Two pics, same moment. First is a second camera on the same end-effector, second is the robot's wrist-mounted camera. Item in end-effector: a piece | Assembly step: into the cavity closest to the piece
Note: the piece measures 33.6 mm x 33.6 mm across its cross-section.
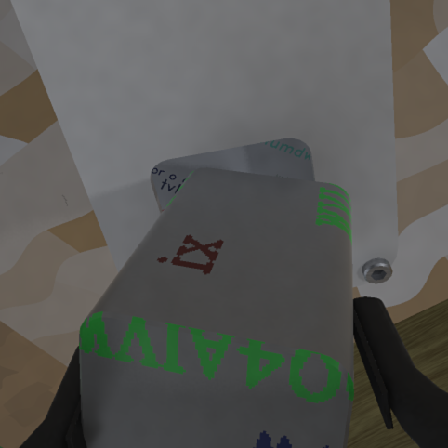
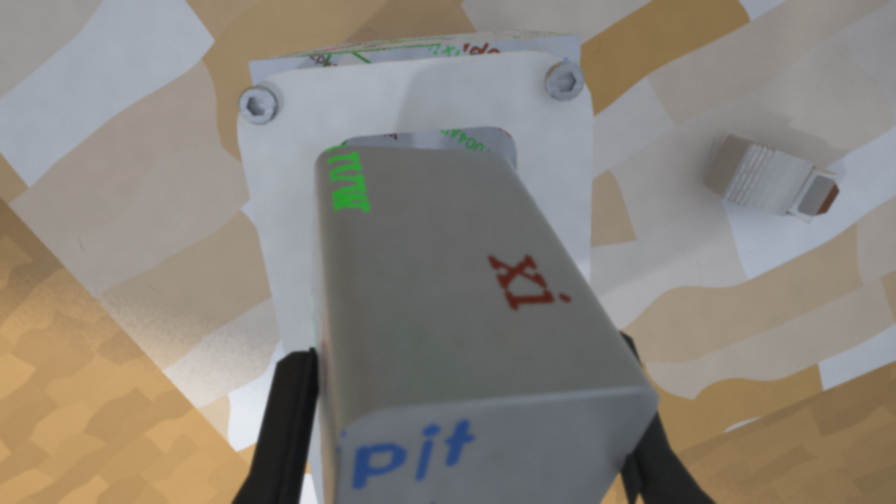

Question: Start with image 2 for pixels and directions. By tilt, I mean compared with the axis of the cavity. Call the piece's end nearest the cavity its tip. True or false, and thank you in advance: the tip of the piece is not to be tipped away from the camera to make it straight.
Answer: False
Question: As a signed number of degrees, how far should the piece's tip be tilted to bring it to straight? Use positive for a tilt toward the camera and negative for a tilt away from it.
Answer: -14°
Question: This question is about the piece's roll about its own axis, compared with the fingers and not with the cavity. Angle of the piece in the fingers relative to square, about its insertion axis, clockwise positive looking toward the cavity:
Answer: +14°
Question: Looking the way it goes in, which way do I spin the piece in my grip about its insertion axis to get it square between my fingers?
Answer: Counterclockwise
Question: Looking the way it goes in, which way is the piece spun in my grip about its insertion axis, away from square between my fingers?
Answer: Clockwise
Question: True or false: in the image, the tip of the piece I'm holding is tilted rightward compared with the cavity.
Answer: False
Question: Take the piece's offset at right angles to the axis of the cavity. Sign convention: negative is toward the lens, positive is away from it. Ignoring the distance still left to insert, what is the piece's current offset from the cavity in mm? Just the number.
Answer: -1
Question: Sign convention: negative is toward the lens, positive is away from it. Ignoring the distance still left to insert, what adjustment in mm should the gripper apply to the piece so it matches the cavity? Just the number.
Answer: 1
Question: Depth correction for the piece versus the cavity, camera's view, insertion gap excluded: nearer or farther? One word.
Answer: farther
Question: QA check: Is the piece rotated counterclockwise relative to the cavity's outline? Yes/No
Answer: No
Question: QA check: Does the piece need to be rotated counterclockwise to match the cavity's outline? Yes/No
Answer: Yes
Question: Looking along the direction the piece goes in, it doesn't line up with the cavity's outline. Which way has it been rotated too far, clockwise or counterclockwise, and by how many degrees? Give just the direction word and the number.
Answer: clockwise 12
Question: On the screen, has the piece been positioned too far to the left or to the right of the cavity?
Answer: It has been positioned too far to the left.
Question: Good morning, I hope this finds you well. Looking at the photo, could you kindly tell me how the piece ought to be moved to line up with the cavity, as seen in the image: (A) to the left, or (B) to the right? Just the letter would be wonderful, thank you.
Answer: B
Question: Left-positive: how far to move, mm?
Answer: -4 mm
